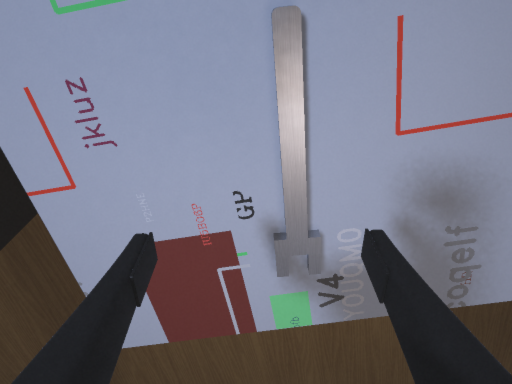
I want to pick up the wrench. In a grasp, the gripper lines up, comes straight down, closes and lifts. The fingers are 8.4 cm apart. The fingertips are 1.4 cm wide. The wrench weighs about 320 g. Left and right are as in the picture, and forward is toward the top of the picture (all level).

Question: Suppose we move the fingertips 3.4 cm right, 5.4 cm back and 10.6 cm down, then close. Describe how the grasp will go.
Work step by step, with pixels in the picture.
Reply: Open fingertips: [246, 214] and [359, 212]
Their height above the table: 1.8 cm
Way in: clear.
Between the pads: nothing. They close 0.8 cm short of it.
Answer: The fingers miss it, and close on air.

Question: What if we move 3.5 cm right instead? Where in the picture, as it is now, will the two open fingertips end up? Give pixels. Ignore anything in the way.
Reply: [242, 245] and [449, 242]

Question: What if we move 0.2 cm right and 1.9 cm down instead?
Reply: [170, 219] and [355, 216]

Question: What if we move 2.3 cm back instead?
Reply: [162, 288] and [354, 285]

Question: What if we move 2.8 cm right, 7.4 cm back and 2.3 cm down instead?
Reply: [232, 323] and [381, 321]
